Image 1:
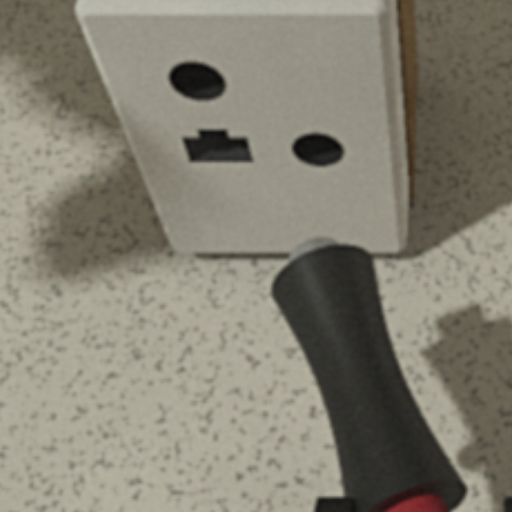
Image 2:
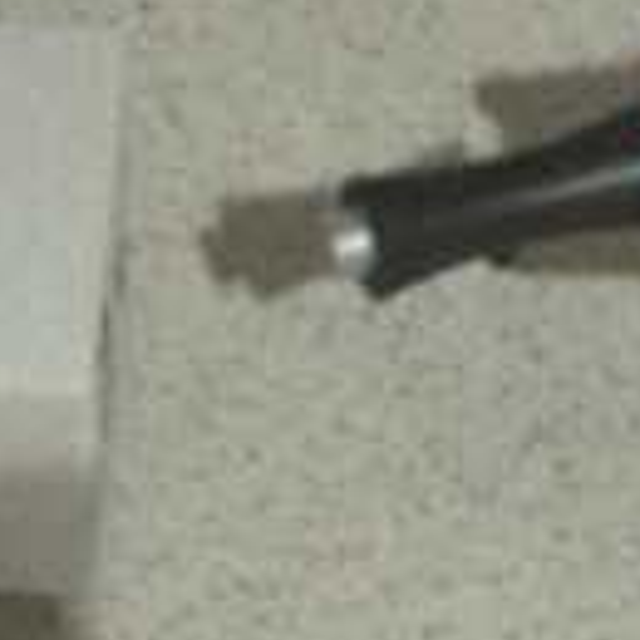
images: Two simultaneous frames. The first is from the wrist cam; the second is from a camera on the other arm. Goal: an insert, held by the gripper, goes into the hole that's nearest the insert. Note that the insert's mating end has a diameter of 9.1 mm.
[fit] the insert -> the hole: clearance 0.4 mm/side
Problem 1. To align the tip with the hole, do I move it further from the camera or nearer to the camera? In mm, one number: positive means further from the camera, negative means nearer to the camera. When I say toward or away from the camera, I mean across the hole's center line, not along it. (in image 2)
3.4
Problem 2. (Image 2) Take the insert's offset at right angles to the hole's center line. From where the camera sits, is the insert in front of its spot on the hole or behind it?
in front
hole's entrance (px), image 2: (121, 269)
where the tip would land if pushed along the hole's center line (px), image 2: (122, 234)
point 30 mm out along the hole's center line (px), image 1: (302, 284)
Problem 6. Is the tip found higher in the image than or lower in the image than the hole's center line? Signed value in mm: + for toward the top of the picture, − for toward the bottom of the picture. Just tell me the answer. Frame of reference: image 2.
4.8
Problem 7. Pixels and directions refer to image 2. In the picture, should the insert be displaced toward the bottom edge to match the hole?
Yes
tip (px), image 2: (324, 249)
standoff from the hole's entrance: 27.3 mm
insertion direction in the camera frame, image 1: [0.00, -0.79, 0.62]
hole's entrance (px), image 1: (318, 150)
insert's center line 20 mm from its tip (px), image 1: (350, 352)
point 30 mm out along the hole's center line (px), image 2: (340, 286)
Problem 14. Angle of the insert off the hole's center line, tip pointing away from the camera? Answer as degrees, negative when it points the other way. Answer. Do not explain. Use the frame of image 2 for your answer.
-11.5
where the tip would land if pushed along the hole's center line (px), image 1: (327, 131)
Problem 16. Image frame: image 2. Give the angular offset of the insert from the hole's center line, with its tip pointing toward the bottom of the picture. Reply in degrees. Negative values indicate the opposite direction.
18.5
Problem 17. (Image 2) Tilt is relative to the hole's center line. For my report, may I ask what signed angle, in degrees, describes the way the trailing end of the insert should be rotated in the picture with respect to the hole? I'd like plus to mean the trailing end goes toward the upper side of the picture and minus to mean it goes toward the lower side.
-18.5°
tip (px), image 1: (314, 253)
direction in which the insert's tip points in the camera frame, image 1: [-0.37, -0.73, 0.57]
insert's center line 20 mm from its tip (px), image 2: (464, 213)
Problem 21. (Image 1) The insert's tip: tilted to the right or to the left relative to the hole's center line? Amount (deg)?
21.3° left
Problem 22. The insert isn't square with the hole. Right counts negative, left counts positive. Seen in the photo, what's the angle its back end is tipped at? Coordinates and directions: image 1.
-21.3°
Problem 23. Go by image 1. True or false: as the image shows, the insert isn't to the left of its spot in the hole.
True
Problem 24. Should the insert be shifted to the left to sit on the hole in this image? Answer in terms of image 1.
Yes
